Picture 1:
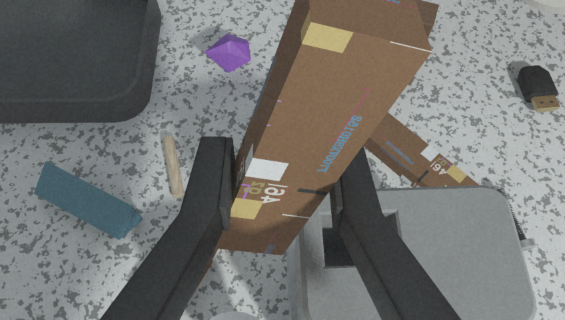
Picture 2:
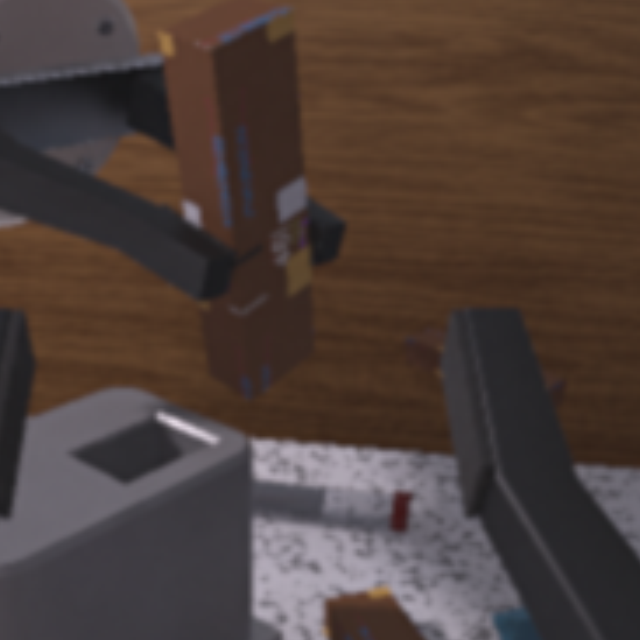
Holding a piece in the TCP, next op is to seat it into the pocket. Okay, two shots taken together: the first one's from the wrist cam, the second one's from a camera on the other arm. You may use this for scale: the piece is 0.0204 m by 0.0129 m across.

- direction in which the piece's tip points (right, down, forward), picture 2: [0.09, 0.74, 0.66]
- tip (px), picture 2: [262, 363]
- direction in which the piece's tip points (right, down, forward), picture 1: [-0.29, 0.56, 0.77]
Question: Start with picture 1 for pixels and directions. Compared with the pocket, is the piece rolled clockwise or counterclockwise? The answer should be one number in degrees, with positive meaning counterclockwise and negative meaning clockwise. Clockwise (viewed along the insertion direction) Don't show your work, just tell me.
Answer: -2
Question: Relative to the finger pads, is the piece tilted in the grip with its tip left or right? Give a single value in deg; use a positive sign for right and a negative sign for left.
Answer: -17
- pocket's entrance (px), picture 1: [361, 237]
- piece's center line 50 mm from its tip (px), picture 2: [242, 168]
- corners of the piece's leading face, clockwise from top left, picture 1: [216, 208], [281, 216], [282, 255], [214, 248]
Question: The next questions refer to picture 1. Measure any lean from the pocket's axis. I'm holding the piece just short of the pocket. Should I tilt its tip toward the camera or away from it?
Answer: Away from the camera.
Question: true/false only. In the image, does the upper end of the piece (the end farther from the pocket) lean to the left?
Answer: false
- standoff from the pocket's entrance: 7.7 mm
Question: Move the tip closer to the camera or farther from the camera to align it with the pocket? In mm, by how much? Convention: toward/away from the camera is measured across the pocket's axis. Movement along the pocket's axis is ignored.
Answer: farther, 6.7 mm
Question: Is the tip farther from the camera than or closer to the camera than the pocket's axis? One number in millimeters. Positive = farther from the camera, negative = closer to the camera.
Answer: -6.7
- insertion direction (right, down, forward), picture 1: [0.00, 0.44, 0.90]
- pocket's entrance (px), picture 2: [143, 446]
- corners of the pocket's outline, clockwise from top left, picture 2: [71, 453], [159, 415], [214, 439], [126, 482]
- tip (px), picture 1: [249, 231]
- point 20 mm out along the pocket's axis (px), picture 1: [372, 217]
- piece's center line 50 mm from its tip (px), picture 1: [304, 129]
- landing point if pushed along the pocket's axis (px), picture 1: [250, 239]
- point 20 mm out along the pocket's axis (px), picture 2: [139, 354]
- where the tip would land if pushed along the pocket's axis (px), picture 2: [262, 395]
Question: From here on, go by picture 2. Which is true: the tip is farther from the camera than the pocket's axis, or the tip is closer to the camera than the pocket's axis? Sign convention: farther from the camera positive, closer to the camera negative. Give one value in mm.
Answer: 23.9
